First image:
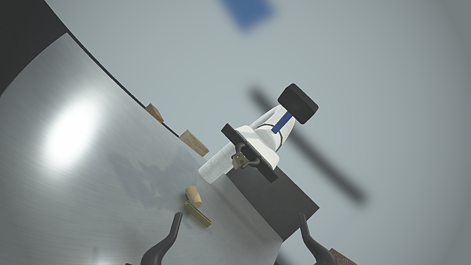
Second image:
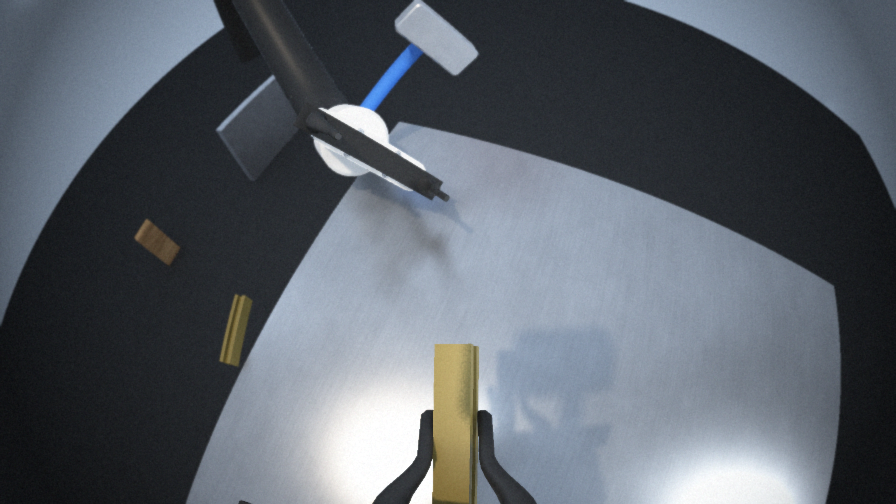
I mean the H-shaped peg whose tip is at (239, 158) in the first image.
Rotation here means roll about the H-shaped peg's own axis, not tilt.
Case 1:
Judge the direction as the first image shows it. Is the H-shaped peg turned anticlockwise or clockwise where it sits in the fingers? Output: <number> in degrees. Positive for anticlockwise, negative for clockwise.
-16
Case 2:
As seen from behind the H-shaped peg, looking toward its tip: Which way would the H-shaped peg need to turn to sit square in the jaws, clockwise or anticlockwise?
clockwise
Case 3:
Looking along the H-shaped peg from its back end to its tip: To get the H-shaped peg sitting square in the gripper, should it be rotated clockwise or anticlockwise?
clockwise
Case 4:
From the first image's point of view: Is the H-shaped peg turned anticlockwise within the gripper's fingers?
no
